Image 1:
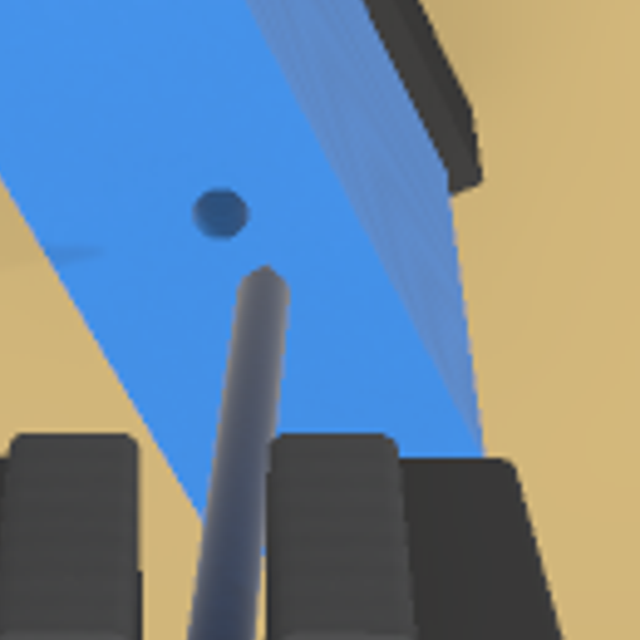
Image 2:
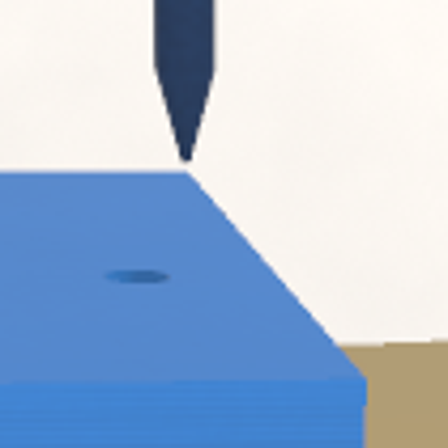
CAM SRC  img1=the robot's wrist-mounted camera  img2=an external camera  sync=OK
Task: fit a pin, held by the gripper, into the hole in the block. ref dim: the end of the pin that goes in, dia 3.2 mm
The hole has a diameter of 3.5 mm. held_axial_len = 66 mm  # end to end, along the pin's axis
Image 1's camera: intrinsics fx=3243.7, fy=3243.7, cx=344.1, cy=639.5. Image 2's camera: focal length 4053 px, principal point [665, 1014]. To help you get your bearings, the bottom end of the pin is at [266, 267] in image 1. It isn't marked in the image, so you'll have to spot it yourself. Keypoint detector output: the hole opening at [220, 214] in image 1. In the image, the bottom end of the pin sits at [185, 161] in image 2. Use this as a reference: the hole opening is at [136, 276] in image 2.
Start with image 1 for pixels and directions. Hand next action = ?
Swing the pin's back end 3 degrees right and 8 degrees away from the camera, pivoting on its tip. Shift the pin 2.8 mm left. Then guide it straight in.

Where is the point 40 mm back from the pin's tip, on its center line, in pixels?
[233, 538]

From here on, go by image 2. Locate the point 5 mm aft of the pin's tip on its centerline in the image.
[185, 65]

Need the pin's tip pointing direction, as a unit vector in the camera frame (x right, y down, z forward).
[-0.02, 0.97, 0.23]

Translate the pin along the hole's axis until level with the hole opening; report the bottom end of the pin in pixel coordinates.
[185, 282]

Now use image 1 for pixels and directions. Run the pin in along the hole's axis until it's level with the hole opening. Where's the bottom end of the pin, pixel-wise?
[265, 219]

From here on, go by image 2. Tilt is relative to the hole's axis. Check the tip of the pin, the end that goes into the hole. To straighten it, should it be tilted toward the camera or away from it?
Away from it
